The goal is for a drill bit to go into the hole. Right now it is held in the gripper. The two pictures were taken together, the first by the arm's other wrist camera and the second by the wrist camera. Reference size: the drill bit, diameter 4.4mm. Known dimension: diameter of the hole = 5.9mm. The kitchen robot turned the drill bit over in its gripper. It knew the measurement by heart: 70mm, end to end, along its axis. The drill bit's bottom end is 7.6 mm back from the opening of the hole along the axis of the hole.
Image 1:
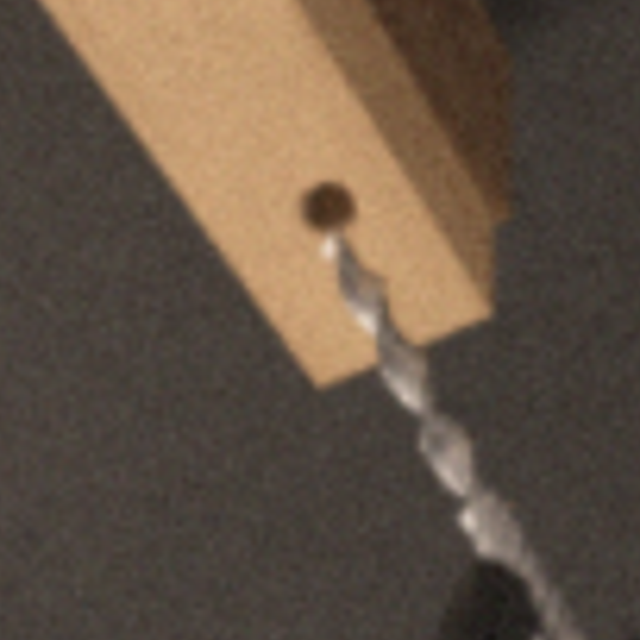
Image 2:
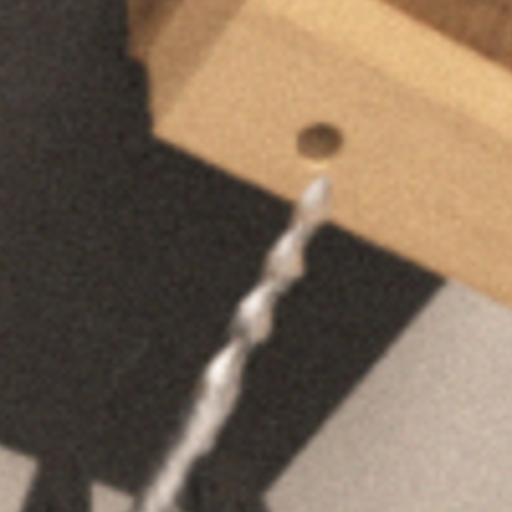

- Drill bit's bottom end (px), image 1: (335, 238)
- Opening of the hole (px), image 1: (330, 209)
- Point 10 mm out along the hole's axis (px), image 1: (323, 262)
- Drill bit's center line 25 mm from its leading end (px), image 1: (427, 404)
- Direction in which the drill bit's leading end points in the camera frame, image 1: [-0.38, -0.70, 0.60]
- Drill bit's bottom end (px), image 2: (323, 189)
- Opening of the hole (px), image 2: (319, 145)
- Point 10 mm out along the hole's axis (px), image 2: (329, 189)
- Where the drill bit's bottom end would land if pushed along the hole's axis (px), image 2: (316, 156)
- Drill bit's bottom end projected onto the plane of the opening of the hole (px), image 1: (340, 198)
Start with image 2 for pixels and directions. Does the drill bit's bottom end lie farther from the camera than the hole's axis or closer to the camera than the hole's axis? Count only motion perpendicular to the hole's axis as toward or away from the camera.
Farther
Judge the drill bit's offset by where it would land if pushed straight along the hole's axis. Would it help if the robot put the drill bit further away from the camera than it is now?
No
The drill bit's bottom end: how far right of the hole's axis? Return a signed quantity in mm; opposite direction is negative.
-0.7
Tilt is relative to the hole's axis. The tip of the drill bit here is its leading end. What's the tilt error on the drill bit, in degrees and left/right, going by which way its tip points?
25° right
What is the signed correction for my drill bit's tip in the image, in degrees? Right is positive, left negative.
-25°
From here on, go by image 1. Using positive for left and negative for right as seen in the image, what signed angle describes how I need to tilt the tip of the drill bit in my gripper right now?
-24°
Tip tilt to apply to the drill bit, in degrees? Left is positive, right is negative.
-24°
